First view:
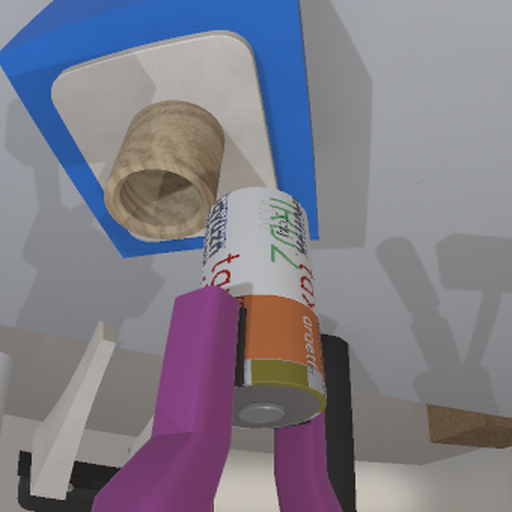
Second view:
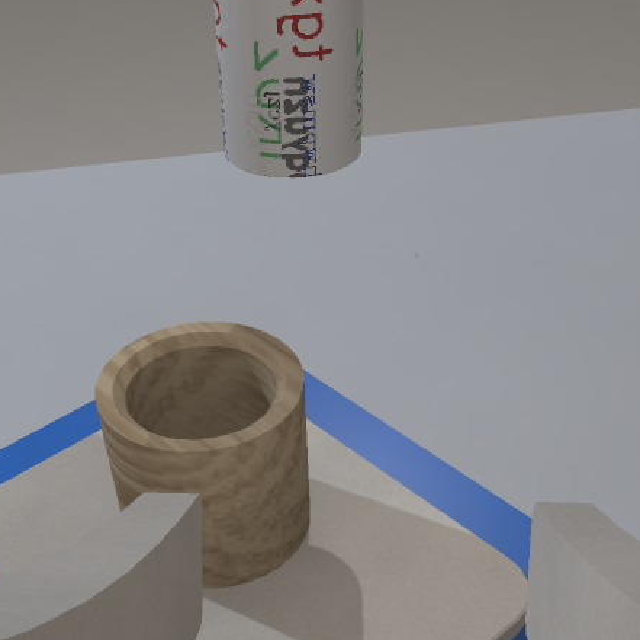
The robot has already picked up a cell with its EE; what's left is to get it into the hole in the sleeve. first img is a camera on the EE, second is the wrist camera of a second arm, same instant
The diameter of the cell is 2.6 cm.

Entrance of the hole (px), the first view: [158, 204]
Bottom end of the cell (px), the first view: [256, 224]
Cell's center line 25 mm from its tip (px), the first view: [258, 303]
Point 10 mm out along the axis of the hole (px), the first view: [153, 226]
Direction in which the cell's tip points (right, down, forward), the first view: [-0.06, -0.89, 0.44]
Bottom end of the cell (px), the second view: [293, 151]
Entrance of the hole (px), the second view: [199, 382]
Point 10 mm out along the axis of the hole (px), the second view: [193, 337]
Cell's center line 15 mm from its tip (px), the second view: [290, 69]
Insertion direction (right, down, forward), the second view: [0.02, 0.71, 0.70]
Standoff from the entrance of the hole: 26.9 mm
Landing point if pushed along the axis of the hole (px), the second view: [298, 274]
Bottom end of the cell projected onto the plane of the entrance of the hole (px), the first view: [261, 157]

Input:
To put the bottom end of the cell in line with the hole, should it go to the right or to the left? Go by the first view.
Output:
Left

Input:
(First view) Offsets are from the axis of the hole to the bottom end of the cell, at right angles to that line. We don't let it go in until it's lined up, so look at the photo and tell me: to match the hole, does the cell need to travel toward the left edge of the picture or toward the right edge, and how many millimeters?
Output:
Toward the left edge, 29.3 mm

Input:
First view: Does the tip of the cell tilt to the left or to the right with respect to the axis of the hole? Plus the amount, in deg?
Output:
2° left

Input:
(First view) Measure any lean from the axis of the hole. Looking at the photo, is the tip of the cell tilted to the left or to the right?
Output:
To the left.

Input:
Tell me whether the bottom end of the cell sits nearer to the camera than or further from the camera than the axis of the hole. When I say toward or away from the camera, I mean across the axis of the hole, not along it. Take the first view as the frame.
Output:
Nearer

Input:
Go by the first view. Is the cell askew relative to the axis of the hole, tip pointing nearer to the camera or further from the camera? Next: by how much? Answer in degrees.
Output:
4° further

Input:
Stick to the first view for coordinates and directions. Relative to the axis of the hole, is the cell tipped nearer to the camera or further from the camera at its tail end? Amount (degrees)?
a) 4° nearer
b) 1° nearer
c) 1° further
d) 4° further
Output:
a
